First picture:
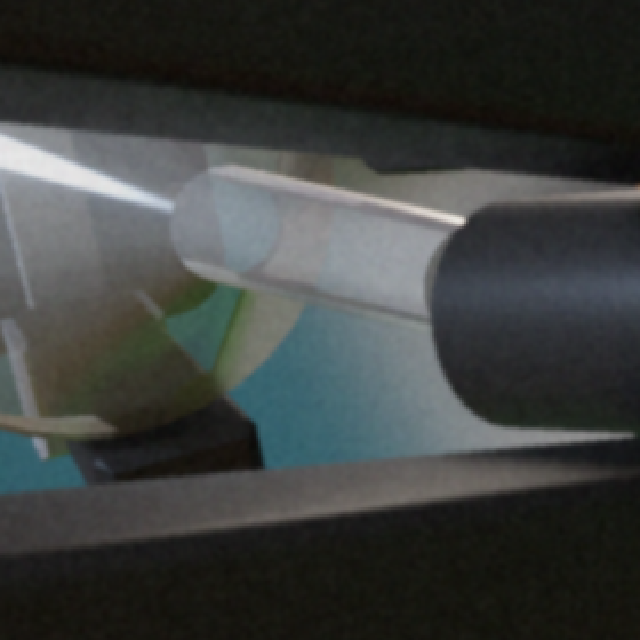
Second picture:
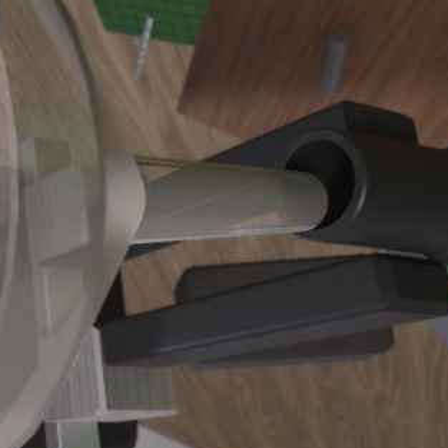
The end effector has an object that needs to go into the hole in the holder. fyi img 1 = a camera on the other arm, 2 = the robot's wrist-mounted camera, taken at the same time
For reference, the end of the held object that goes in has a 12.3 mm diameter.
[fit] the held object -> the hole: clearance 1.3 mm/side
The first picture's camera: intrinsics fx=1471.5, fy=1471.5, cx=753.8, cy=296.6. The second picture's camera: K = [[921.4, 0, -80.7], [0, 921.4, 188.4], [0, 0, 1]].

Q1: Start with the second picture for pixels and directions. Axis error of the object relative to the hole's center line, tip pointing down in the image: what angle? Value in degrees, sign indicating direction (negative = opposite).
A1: -3.5
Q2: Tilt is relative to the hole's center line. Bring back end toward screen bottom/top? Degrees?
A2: Toward screen top, 3.5°
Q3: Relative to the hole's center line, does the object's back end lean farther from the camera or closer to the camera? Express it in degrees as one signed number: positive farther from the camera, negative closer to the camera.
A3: -14.1
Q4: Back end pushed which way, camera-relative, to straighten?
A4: Away from the camera.
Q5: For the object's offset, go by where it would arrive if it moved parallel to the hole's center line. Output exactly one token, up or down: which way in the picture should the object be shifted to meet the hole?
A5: up
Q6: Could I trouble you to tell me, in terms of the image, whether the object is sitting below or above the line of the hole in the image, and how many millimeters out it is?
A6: Below, 3.2 mm
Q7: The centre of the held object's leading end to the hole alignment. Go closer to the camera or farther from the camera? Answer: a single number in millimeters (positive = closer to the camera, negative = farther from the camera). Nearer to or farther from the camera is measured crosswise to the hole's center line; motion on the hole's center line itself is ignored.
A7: 1.3
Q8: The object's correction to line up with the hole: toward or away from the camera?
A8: Toward
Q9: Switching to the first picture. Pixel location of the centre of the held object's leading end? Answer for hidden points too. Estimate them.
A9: (477, 284)
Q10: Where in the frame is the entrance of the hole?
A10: (513, 313)
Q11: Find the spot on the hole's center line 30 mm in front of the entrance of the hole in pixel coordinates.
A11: (283, 316)
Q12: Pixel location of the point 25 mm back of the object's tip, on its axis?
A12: (333, 249)
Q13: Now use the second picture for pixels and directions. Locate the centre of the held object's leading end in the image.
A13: (299, 201)
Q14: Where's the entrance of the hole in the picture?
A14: (316, 184)
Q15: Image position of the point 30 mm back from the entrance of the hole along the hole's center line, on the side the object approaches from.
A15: (173, 162)
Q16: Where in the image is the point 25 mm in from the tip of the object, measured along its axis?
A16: (210, 200)
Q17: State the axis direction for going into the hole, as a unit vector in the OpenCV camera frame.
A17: [0.90, 0.11, 0.42]
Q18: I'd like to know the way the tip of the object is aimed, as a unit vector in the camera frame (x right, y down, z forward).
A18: [0.78, 0.02, 0.62]
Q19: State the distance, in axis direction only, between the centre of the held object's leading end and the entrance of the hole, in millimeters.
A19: 1.7
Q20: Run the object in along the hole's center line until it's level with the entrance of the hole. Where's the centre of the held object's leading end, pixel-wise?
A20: (306, 202)
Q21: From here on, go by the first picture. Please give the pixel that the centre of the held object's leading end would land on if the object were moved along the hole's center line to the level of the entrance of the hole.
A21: (491, 283)
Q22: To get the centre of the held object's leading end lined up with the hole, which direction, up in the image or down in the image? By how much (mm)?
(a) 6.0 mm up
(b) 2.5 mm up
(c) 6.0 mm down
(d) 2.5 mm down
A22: d
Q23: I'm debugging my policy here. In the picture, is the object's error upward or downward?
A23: Upward
